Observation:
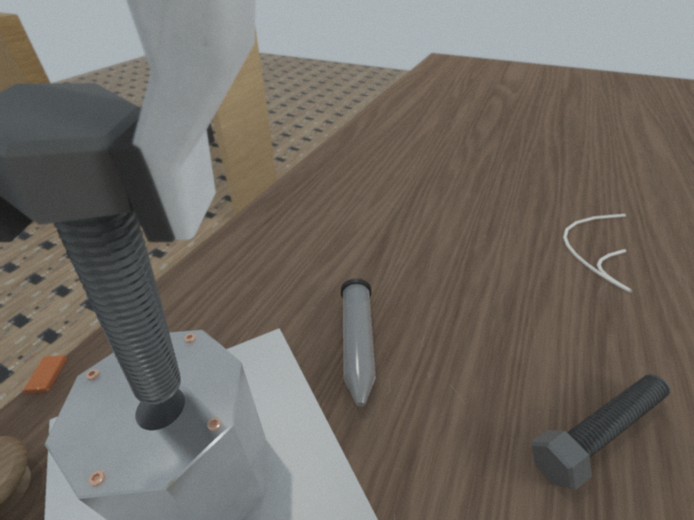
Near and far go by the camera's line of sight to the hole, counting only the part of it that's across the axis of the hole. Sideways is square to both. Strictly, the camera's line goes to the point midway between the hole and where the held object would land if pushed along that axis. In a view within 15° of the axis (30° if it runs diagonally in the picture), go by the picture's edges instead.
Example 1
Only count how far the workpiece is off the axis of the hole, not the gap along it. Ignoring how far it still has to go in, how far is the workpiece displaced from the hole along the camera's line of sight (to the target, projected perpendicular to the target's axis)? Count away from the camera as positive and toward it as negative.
+3.1 mm
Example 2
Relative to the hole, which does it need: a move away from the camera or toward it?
toward
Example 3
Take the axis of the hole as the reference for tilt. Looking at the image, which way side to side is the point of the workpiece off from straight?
Left
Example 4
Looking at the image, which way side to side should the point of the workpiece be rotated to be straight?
Right
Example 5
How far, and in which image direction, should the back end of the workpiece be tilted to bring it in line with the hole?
4.9° to the left
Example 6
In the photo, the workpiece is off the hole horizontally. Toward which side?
The right side
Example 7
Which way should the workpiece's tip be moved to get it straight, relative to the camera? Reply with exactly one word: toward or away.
toward
